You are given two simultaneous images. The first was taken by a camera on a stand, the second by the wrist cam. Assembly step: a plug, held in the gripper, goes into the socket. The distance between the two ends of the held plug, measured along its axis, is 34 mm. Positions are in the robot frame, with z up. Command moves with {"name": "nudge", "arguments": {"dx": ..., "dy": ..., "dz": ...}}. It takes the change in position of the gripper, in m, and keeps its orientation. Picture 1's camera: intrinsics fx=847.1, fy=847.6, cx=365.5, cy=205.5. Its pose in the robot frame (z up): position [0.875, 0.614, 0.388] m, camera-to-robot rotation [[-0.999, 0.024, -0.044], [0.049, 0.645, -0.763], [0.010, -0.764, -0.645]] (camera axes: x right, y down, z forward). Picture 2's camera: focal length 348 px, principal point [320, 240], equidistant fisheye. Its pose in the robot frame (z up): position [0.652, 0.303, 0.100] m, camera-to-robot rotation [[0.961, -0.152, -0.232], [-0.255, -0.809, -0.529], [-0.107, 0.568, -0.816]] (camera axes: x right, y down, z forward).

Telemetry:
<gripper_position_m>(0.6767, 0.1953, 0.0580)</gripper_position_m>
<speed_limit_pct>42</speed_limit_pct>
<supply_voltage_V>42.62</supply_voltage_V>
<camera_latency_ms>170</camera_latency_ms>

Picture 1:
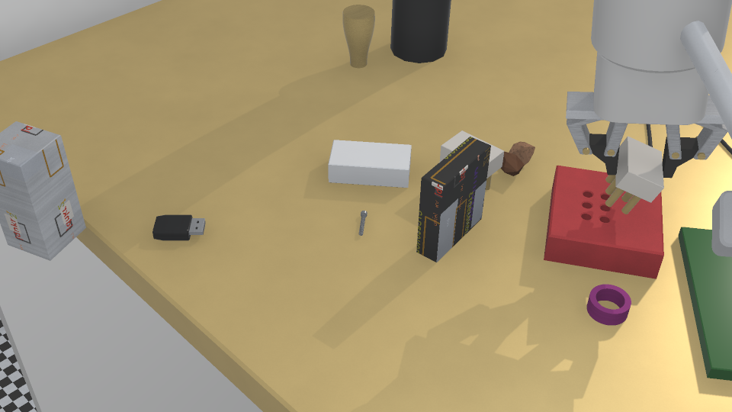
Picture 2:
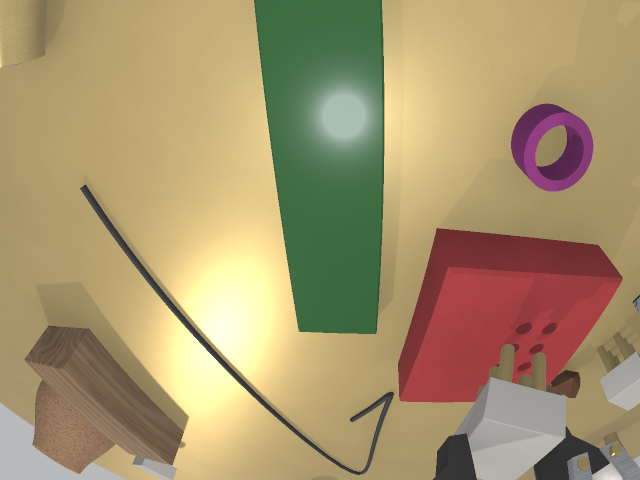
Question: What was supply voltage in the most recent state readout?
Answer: 42.62 V

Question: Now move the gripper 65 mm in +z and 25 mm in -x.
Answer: {"name": "nudge", "arguments": {"dx": -0.0250, "dy": 0.0000, "dz": 0.0650}}

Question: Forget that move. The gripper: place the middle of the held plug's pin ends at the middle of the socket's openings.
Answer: {"name": "nudge", "arguments": {"dx": 0.0101, "dy": -0.0046, "dz": -0.0123}}
